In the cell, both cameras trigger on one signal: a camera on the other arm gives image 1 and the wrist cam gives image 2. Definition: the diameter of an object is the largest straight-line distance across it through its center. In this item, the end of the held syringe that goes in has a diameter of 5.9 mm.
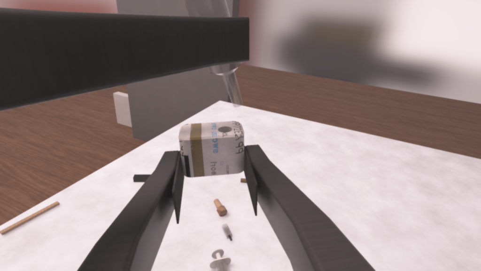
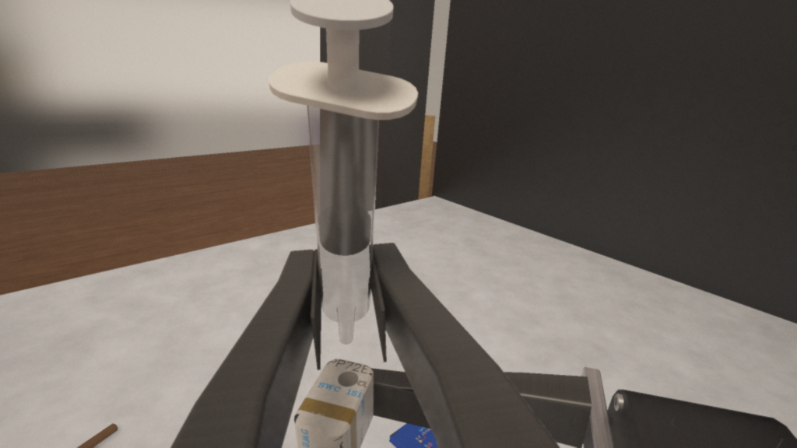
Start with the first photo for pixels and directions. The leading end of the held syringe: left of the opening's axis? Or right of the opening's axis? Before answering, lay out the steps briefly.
Tip at (238, 104), opening at (225, 129)
Gap along the axis ≈ 10.8 mm
Pushed straight in, it lands at (238, 125)
Its miss has a component of 13.4 px right
Scale that way ≈ 2.1 px/mm
Offset = 13.4 / 2.1 = 6.4 mm
So: Right

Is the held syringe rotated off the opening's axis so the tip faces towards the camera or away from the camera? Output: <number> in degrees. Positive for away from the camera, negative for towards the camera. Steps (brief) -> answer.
If it were straight, the held syringe would be seen about 70° from end-on
It's seen about 62° from end-on
Its back end leans 70 - 62 = 8° towards the camera, so its tip points away from the camera
So: 8

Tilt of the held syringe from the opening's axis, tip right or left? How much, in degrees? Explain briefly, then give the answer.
Tip at (238, 104)
30 mm back along its center line: (217, 41)
If it were straight, that would be at (236, 35)
The difference has a component of 19.0 px left
At about 2.46 px/mm, that's 19.0 / 2.46 = 7.7 mm
Its back end leans asin(7.7 / 30) = 15° that way, so its tip points right
So: Right, 15°

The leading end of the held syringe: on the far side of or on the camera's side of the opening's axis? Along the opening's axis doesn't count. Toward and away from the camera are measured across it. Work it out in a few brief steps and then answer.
The first photo: tip at (238, 104), opening at (225, 129)
The second photo: tip at (346, 338), opening at (348, 378)
Let g be the gap along the axis, d the offset away from the first photo's camera, and s the offset to the right in the first photo
s ≈ 6.4 mm
In the first photo it looks 11.2 mm out along the axis: 0.91 g + 0.42 d - 0.01 s = 11.2
In the second photo it looks -0.1 mm across the axis (right is positive): -0.88 d + 0.47 s = -0.1
Solving: g = 10.7 mm, d = 3.5 mm
So: Far side

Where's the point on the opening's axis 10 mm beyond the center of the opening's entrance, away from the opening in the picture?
(224, 109)

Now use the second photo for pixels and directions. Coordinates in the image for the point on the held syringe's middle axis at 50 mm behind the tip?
(345, 230)

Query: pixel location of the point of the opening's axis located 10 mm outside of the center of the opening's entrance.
(347, 355)

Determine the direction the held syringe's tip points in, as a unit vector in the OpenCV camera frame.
[-0.07, 0.74, 0.67]

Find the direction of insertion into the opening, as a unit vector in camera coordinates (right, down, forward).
[-0.03, 0.90, 0.43]

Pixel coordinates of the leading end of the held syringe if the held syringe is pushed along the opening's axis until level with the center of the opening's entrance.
(347, 363)

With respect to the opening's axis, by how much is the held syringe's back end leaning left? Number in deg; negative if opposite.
-1
